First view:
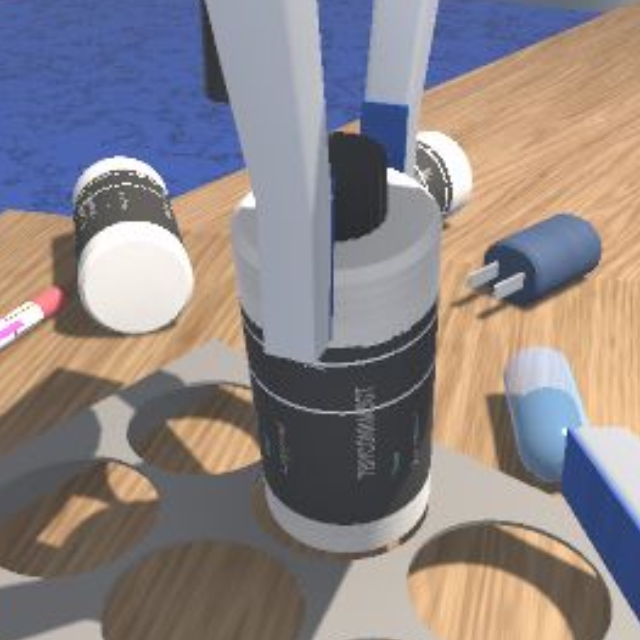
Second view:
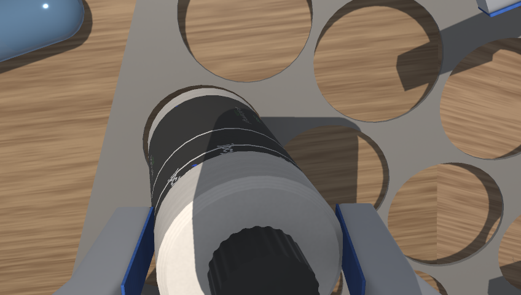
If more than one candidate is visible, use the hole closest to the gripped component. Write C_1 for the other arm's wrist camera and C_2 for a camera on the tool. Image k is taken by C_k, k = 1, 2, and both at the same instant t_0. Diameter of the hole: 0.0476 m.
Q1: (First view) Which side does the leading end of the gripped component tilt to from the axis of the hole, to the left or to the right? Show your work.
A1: Leading end at [347, 489]
50 mm back along its center line: [341, 350]
If it were straight, that would be at [352, 325]
The difference has a component of 10.7 px to the left
At about 4.31 px/mm, that's 10.7 / 4.31 = 2.5 mm
Its tail end leans asin(2.5 / 50) = 3° that way, so its leading end points to the right
=> Right

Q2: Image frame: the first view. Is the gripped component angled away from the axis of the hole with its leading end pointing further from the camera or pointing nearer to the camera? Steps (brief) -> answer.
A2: Leading end at [347, 489]
50 mm back along its center line: [341, 350]
If it were straight, that would be at [352, 325]
The difference has a component of 21.1 px nearer to the camera
At about 2.2 px/mm, that's 21.1 / 2.2 = 9.6 mm
Its tail end leans asin(9.6 / 50) = 11° that way, so its leading end points further from the camera
=> Further

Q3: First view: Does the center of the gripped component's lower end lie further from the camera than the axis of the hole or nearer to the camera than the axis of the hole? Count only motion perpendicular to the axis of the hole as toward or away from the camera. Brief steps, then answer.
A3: The first view: leading end at [347, 489], hole at [339, 496]
The second view: leading end at [206, 143], hole at [205, 145]
Let g be the gap along the axis, d the offset away from the first view's camera, and s the offset to the right in the first view
s ≈ 2.2 mm
In the first view it looks 2.0 mm out along the axis: 0.76 g + 0.65 d = 2.0
In the second view it looks 0.1 mm across the axis (right is positive): -0.84 d - 0.54 s = 0.1
Solving: g = 3.9 mm, d = -1.5 mm
=> Nearer

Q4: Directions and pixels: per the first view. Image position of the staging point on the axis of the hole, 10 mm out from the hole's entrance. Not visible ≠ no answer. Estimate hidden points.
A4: [339, 467]

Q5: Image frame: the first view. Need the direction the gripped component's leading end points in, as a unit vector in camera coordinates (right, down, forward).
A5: [0.07, 0.75, 0.66]

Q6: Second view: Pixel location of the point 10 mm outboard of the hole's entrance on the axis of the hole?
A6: [203, 155]

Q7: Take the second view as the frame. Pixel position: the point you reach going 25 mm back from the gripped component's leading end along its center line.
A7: [215, 167]

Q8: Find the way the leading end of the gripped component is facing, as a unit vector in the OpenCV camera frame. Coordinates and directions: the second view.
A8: [-0.23, -0.33, 0.92]

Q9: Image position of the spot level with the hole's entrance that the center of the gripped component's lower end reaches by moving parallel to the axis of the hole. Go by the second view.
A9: [207, 139]

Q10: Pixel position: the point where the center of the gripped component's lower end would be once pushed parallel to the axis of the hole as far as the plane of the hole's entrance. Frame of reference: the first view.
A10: [347, 500]
